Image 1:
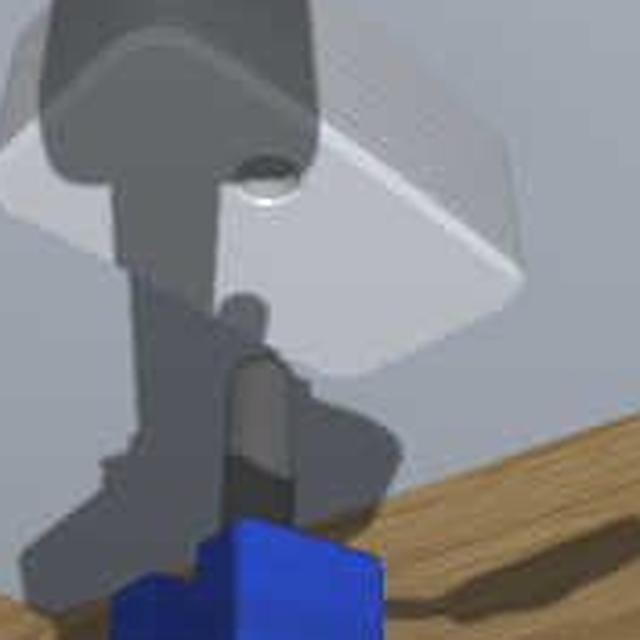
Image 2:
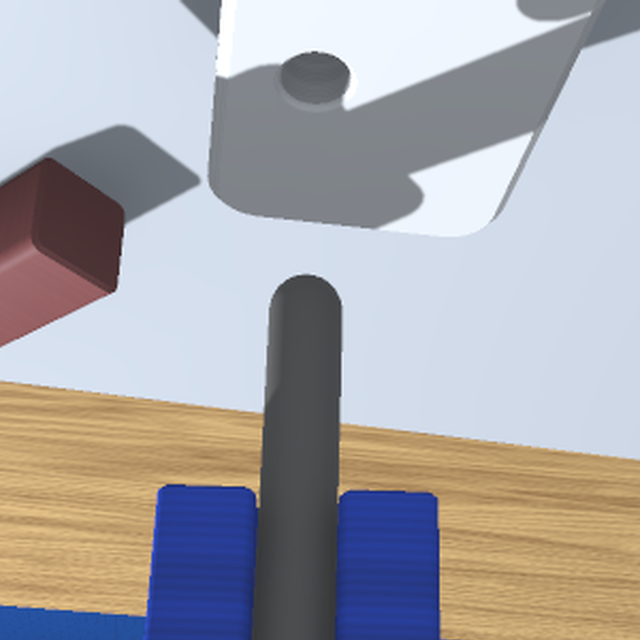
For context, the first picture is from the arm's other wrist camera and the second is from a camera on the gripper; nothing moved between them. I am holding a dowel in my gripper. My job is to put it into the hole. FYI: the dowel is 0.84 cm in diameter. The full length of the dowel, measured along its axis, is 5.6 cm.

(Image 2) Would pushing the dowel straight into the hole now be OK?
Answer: Yes. It's lined up and straight, so guide it straight in.
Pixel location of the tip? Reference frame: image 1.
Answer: (262, 359)
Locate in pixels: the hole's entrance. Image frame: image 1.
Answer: (266, 181)
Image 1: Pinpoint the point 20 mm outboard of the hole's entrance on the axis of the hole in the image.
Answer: (263, 299)
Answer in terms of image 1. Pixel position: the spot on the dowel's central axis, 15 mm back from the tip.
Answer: (259, 470)
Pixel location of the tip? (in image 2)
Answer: (307, 281)
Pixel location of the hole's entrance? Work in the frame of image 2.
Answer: (315, 83)
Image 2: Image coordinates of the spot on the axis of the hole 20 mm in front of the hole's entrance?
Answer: (310, 216)
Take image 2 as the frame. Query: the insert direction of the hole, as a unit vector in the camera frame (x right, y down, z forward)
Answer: [0.04, -0.93, 0.37]
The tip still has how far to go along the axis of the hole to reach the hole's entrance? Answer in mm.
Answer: 29.0 mm
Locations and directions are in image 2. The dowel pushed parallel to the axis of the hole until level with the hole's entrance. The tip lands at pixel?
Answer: (314, 82)
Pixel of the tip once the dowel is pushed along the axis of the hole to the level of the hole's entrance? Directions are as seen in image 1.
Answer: (267, 180)
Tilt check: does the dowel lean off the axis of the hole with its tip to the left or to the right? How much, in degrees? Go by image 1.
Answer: 0.0°
